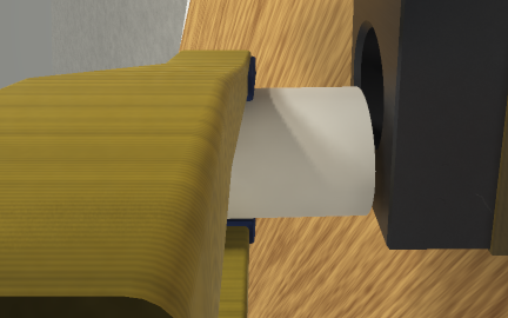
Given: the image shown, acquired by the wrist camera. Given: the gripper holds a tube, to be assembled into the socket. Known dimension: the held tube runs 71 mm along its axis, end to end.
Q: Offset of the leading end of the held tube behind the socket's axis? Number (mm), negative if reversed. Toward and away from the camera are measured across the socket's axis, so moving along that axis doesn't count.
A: -0.4
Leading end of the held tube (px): [359, 148]
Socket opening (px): [366, 87]
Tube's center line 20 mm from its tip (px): [289, 150]
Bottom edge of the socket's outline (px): [369, 150]
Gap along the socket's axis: 3.1 mm
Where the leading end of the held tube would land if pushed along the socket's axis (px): [369, 148]
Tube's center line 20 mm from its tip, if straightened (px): [289, 149]
